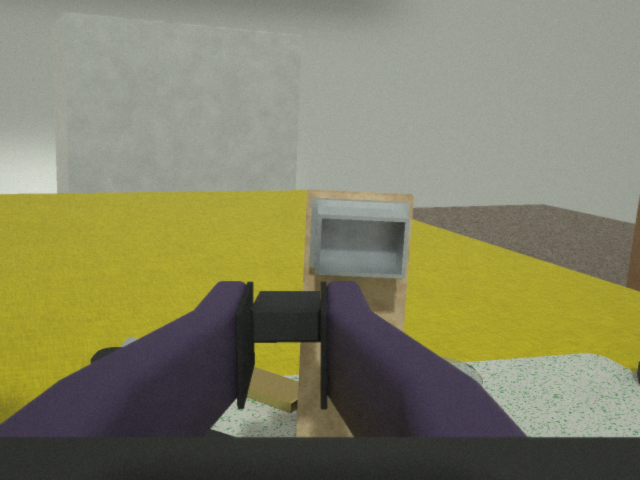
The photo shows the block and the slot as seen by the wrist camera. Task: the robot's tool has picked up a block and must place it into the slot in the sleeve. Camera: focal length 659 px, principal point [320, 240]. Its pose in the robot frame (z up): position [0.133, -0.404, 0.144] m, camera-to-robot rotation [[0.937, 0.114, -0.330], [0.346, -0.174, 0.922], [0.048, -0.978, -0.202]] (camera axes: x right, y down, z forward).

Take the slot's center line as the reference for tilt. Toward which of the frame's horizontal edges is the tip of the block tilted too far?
Toward the bottom edge
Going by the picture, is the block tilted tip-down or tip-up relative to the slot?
tip-down
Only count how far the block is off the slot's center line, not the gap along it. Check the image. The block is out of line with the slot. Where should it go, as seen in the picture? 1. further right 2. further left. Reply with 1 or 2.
1
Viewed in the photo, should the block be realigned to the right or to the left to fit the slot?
Right
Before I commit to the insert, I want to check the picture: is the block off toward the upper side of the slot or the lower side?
It's off toward the lower side in the picture.
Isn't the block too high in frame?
No
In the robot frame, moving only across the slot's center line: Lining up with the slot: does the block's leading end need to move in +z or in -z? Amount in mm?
16.6 mm +z
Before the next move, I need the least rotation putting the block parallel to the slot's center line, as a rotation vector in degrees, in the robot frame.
[7, 2, 0]
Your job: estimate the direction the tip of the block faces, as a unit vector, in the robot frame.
[-0.34, 0.93, -0.12]
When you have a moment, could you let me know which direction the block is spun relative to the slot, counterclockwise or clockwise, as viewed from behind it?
Counterclockwise
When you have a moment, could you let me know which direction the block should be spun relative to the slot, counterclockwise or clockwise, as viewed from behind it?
Clockwise
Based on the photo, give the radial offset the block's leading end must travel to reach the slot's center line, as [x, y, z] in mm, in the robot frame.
[19.4, 7.1, 16.6]
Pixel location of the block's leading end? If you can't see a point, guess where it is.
[290, 305]
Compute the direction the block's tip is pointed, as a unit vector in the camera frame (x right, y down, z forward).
[-0.01, -0.08, 1.00]
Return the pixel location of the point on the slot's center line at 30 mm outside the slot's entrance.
[369, 271]
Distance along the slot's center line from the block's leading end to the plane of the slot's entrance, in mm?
Unclear when looking along the axis: roughly 0 to 18 mm. A side view would help.
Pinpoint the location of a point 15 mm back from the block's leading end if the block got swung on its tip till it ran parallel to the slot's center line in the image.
[287, 321]
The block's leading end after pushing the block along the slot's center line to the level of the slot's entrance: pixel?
[291, 296]
